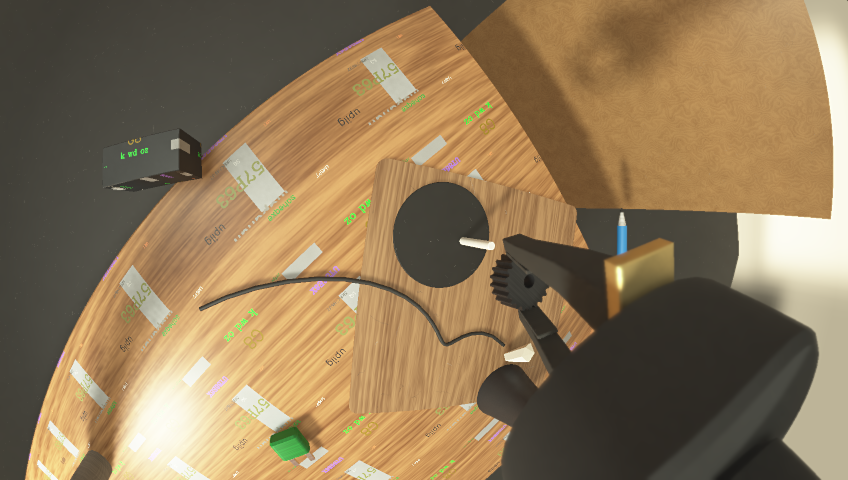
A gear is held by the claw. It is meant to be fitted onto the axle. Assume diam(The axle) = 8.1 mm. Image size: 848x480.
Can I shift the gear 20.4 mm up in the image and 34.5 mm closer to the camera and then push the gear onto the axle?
No. That move goes the wrong way. Tilt the gear's tail end 4 degrees down in the image and 2 degrees farther from the camera, pivoting on its leading end. Shift the gear 20.4 mm up in the image and 34.5 mm farther from the camera. Then push it straight on.
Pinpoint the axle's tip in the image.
(491, 245)
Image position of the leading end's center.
(513, 278)
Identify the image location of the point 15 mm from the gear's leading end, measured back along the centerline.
(527, 281)
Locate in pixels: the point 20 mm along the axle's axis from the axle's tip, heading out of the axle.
(504, 248)
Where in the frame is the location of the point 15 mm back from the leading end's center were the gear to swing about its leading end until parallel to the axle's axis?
(528, 282)
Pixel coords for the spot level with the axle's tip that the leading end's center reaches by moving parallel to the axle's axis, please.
(455, 260)
